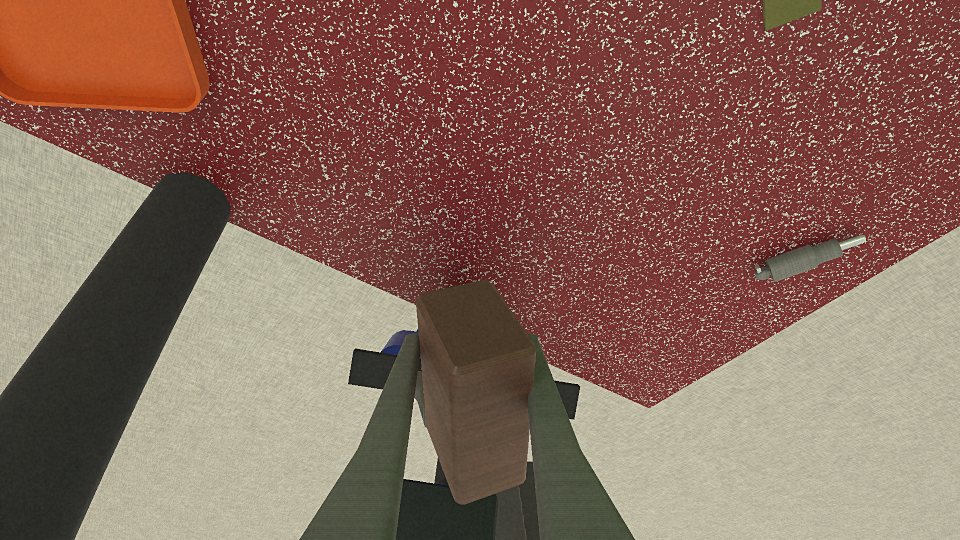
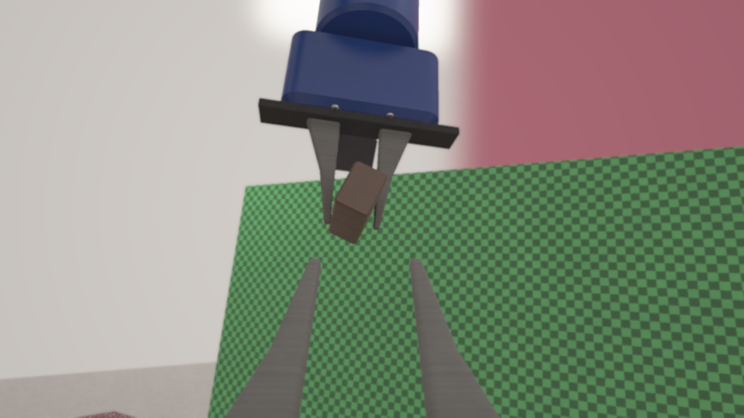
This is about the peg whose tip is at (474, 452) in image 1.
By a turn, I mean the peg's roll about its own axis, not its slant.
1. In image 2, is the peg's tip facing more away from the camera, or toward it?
toward

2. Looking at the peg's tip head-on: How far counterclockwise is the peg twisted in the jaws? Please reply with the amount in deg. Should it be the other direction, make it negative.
-21
